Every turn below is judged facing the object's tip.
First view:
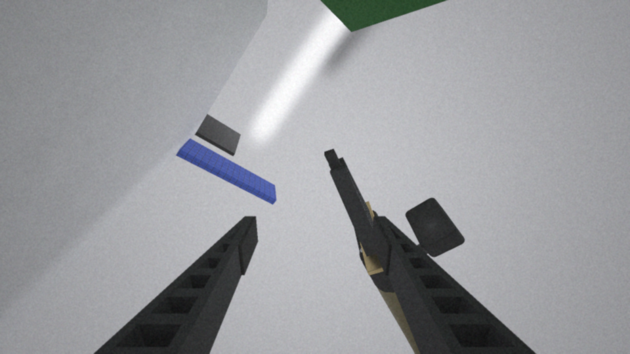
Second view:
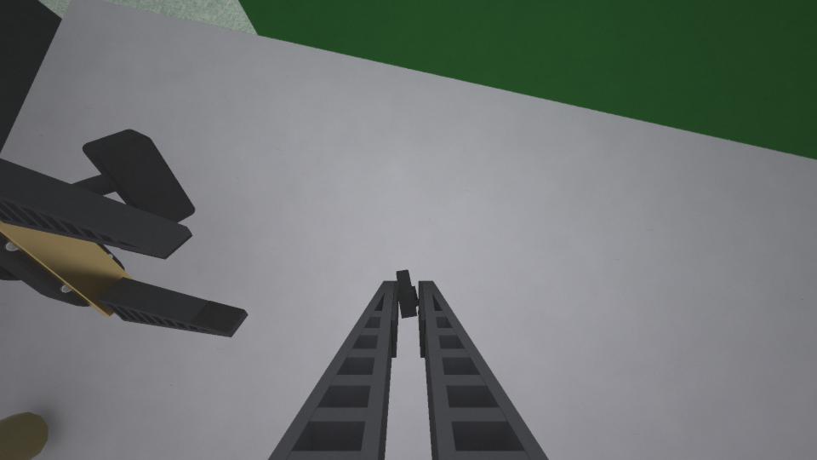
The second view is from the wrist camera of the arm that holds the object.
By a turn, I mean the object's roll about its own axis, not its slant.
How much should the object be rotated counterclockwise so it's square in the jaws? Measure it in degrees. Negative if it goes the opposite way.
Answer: 8
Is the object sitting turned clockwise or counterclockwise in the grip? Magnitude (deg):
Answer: Clockwise, 8°
